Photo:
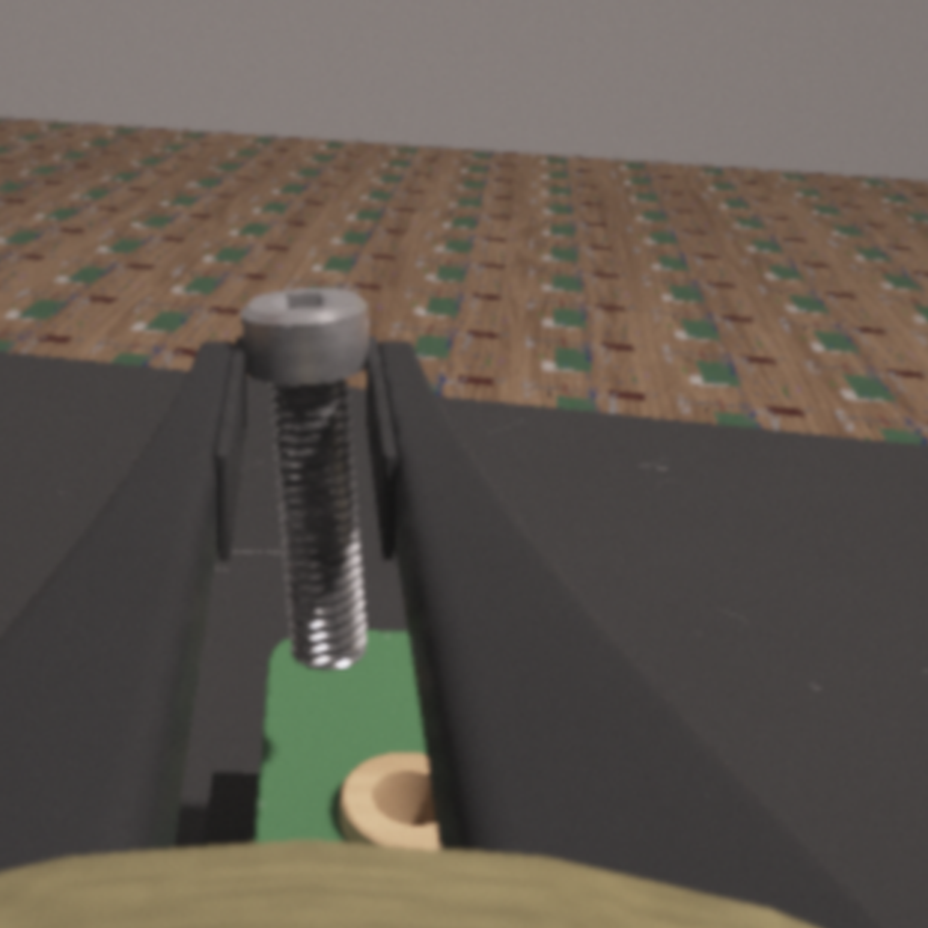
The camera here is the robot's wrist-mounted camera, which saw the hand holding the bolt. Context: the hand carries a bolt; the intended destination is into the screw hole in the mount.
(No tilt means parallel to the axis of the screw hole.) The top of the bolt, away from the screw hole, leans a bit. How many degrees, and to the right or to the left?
6.5° to the left
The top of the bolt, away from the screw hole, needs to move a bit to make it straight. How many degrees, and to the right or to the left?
6.5° to the right
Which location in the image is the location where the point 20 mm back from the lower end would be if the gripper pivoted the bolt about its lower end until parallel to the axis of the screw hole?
(335, 508)
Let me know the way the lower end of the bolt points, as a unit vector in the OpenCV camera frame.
[0.07, 0.99, 0.16]
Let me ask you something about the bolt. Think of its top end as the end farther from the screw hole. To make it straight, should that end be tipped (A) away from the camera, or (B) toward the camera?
B
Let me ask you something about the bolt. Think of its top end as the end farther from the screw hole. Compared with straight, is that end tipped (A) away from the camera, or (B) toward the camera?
A
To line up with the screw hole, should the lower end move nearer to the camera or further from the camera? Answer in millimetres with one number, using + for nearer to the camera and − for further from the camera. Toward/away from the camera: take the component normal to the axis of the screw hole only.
3.1
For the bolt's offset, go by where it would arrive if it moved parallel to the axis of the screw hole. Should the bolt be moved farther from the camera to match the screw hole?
No
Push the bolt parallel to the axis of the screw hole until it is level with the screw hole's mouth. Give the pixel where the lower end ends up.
(323, 773)
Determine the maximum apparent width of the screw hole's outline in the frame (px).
82 px
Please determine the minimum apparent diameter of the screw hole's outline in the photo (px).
55 px
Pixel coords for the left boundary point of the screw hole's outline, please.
(371, 794)
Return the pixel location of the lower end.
(328, 652)
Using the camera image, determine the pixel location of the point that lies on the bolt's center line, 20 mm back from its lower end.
(318, 504)
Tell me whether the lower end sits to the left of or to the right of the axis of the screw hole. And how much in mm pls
Left, 11.7 mm
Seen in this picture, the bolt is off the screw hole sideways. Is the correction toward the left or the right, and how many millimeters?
Toward the right, 11.7 mm
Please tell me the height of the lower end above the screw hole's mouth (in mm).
17.8 mm
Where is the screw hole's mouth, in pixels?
(412, 797)
